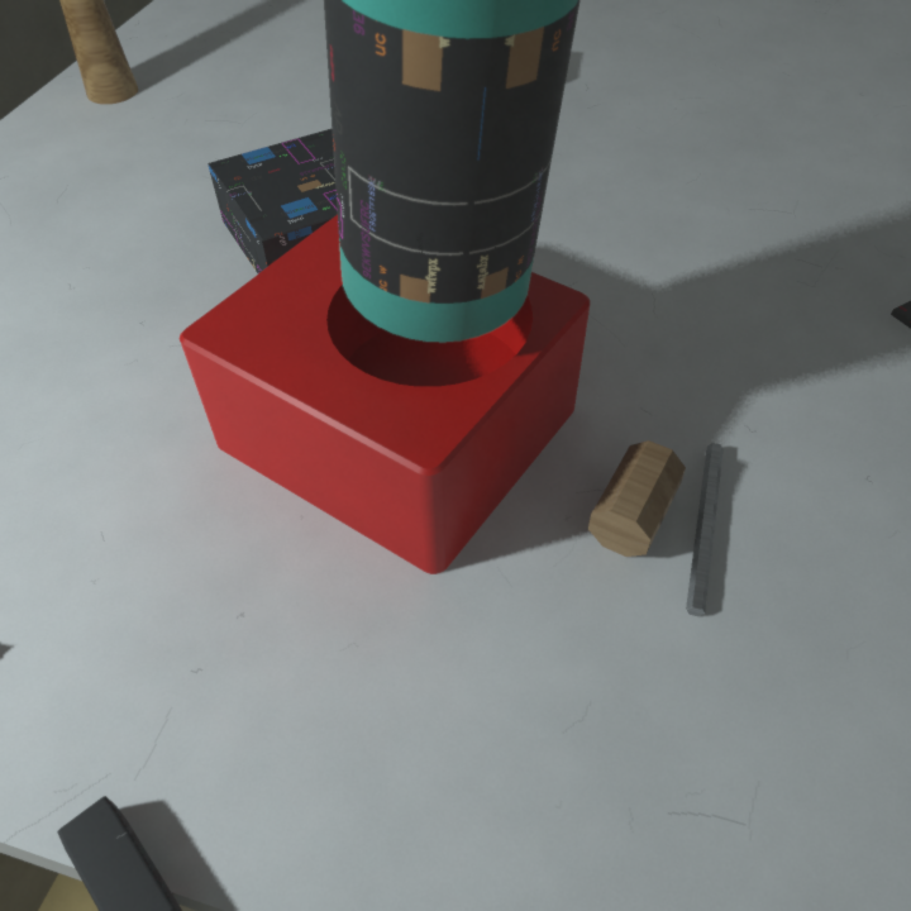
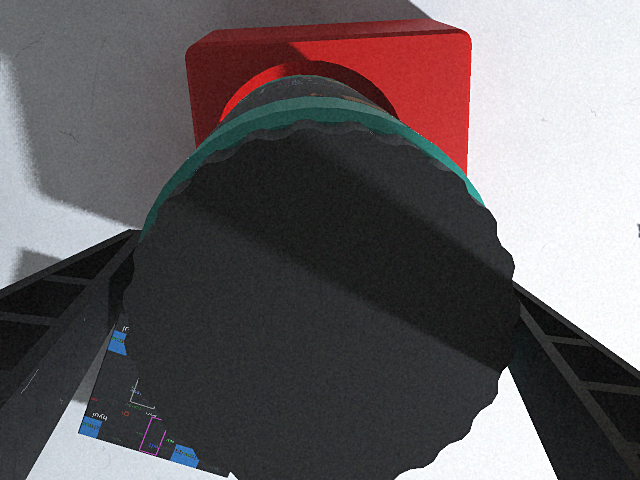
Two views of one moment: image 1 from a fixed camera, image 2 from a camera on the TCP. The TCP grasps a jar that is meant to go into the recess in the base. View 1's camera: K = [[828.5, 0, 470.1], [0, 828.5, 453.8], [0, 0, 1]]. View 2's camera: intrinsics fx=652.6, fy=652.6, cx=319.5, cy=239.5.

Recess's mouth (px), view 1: x=430, y=313
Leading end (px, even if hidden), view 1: x=436, y=277
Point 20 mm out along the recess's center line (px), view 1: x=428, y=268
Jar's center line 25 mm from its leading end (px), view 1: x=439, y=219
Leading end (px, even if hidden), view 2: x=304, y=167
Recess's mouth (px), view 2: x=309, y=160
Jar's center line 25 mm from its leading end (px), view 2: x=306, y=181
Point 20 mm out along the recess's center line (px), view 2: x=310, y=175
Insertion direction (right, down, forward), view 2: [-0.03, -0.38, 0.93]
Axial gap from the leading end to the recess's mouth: 15.6 mm
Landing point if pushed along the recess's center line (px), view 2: x=304, y=156
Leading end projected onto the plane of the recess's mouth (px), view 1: x=437, y=312
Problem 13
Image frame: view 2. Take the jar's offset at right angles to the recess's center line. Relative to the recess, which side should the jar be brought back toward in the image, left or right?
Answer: Right
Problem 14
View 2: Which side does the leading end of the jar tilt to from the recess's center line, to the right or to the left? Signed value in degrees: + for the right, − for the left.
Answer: -0.9
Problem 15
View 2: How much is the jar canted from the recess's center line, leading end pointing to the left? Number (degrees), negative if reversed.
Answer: +0.9
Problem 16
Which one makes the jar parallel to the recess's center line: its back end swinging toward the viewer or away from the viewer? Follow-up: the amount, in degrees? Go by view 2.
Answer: 5.6° away
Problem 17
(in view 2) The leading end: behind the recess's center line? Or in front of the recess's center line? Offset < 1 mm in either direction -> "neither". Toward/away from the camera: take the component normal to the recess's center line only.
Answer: In front
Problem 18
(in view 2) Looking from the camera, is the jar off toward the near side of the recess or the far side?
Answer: Near side
